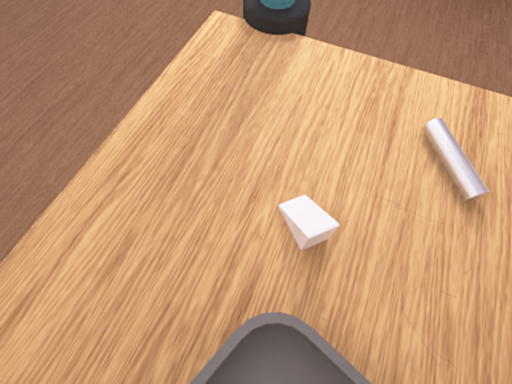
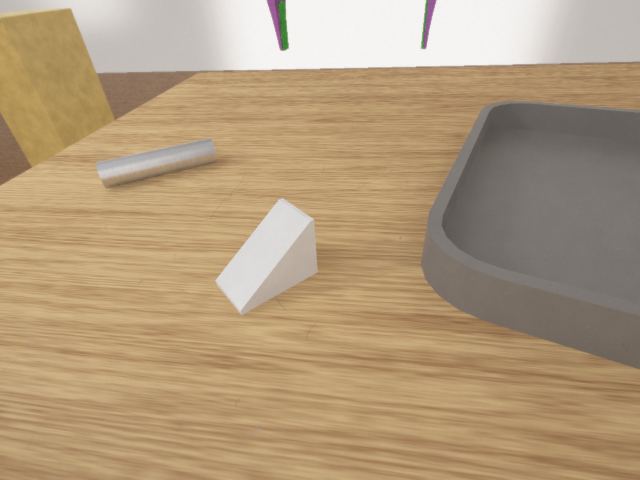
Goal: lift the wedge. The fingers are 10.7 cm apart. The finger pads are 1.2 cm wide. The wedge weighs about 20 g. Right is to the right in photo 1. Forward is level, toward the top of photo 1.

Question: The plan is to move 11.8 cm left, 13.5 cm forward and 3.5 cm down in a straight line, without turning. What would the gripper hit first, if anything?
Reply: Nothing
